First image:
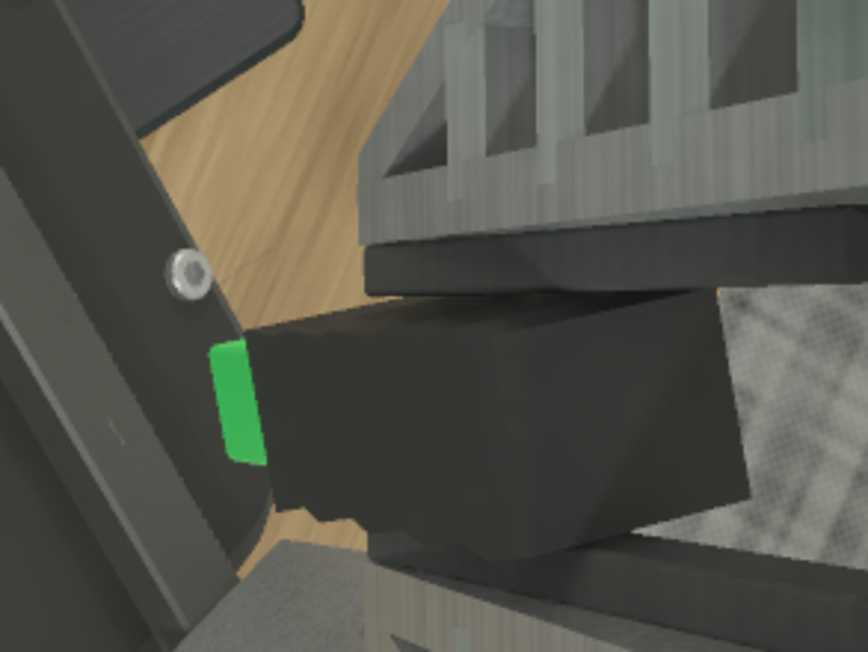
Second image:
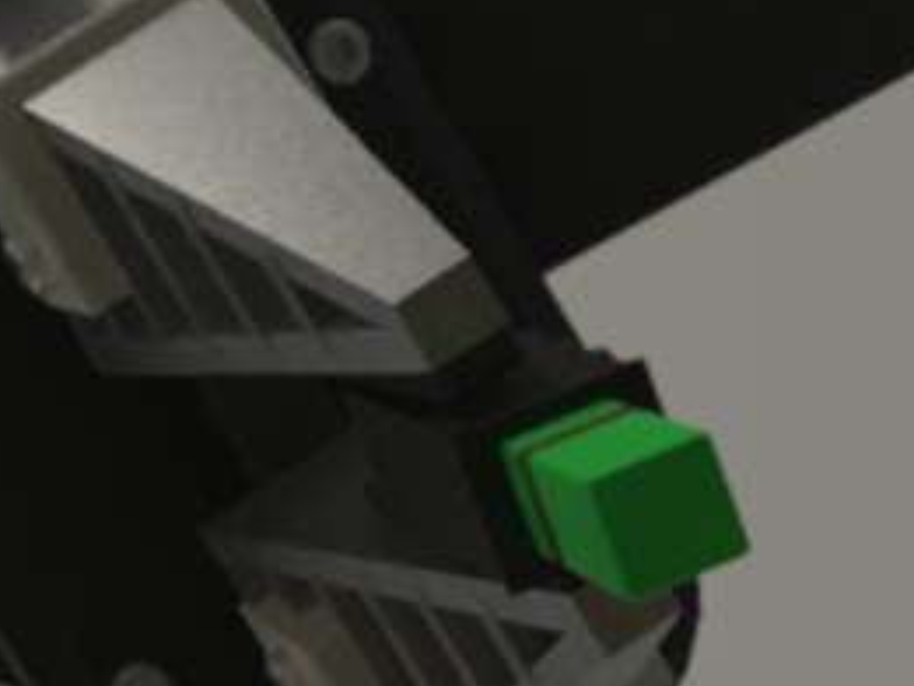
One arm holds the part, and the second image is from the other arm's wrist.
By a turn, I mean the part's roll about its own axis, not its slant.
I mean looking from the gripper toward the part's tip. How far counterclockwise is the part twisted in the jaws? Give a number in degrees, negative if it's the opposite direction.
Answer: 10
